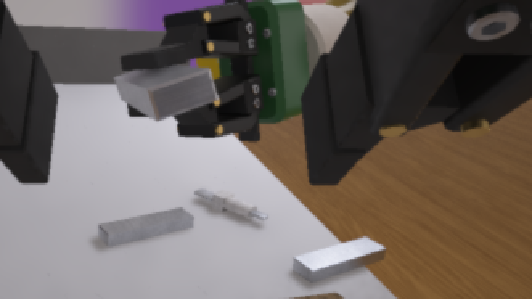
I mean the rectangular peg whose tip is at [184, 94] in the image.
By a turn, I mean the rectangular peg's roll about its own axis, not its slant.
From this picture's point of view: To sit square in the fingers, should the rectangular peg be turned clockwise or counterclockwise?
Clockwise
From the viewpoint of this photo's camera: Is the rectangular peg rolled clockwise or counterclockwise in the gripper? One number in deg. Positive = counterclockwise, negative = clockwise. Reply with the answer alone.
10
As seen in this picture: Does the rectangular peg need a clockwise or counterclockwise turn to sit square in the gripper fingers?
Clockwise
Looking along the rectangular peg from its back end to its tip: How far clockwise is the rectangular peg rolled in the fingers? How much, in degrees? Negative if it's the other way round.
10
